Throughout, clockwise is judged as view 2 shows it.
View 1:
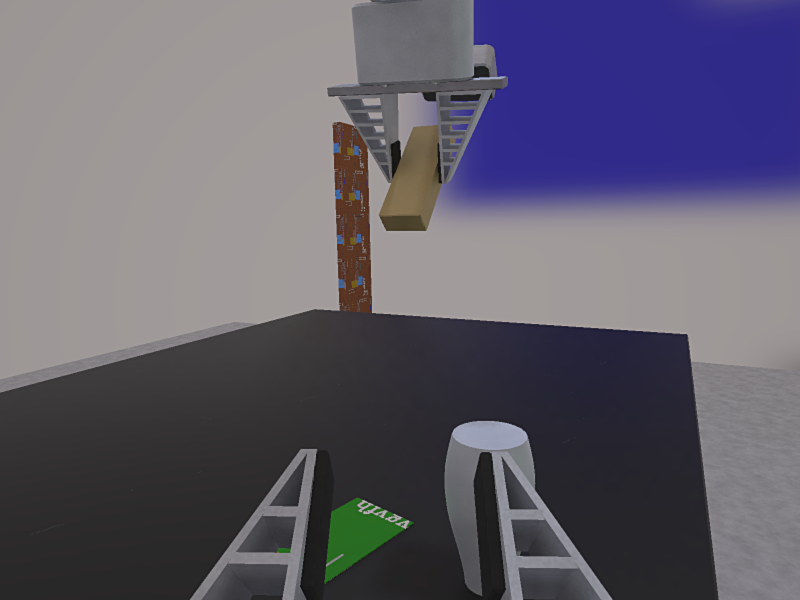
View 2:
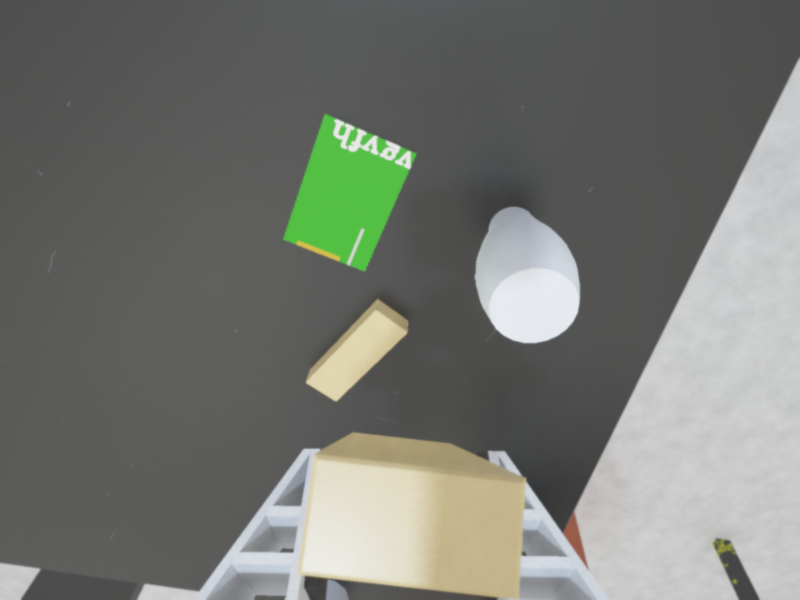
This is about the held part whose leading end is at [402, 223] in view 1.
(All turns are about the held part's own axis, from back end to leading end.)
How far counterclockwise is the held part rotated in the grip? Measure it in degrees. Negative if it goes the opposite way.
-5.8
